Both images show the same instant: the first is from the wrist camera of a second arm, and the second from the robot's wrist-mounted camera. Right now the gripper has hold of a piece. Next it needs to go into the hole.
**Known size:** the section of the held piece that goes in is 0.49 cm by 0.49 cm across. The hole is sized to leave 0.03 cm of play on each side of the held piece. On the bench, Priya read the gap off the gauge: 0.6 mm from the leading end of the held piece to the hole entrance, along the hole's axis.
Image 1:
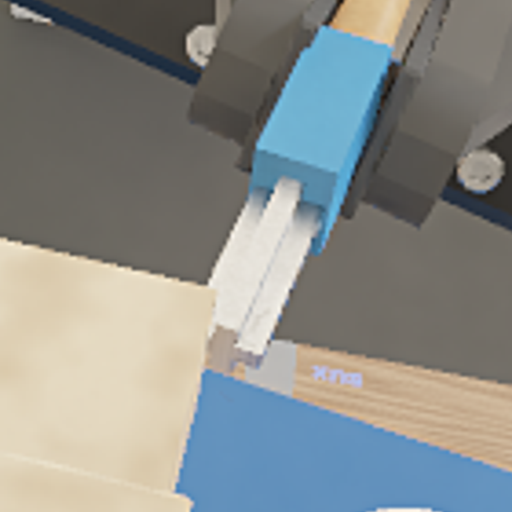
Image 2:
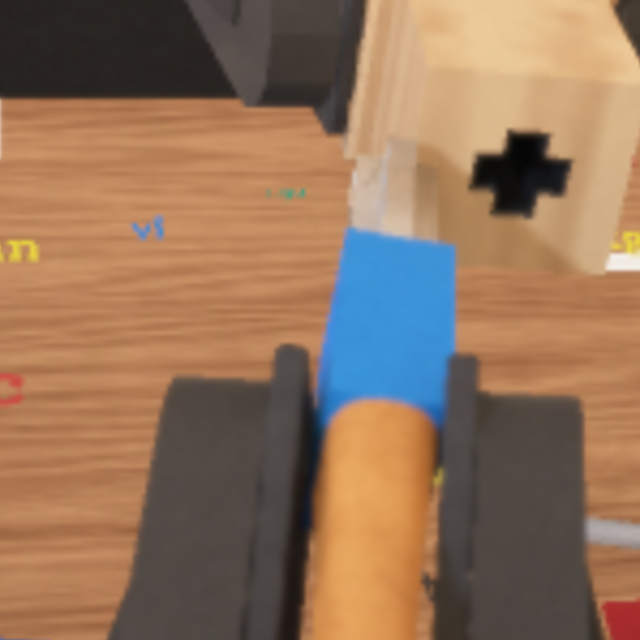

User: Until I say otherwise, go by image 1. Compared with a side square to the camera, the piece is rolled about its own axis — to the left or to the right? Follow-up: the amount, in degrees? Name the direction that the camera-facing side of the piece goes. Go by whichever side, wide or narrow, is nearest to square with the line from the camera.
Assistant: left, 9°
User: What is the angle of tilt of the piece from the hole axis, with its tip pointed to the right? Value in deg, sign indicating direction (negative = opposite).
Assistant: -8
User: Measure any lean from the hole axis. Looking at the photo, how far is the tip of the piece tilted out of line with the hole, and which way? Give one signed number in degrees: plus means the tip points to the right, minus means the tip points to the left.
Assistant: -8°
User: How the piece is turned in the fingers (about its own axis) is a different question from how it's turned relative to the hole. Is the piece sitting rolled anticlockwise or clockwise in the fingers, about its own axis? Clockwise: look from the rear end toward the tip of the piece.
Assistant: clockwise
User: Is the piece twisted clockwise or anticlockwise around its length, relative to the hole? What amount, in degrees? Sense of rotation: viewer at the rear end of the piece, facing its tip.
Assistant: clockwise, 2°
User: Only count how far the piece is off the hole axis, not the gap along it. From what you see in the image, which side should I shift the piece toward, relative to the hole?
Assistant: The left
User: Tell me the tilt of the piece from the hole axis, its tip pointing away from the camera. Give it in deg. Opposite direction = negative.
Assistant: -1
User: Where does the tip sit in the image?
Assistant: [222, 349]
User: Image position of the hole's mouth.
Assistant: [100, 328]
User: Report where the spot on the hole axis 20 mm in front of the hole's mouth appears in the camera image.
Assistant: [171, 99]
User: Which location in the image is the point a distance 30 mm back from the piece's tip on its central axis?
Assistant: [359, 45]
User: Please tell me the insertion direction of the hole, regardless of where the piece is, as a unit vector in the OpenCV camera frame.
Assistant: [-0.24, 0.80, -0.55]
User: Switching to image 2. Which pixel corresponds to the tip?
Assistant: [395, 171]
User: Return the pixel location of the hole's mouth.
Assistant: [520, 174]
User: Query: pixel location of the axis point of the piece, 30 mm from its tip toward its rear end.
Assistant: [371, 530]
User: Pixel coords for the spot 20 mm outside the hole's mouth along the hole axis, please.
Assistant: [590, 379]
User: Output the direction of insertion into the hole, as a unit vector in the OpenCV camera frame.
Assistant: [-0.14, -0.48, 0.87]
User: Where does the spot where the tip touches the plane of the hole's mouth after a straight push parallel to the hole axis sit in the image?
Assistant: [394, 166]
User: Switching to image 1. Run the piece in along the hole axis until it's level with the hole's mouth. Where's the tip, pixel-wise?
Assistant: [220, 357]
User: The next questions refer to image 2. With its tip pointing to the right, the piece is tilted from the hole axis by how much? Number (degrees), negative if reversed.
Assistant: 8
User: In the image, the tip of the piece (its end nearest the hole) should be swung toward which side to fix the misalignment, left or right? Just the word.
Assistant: left
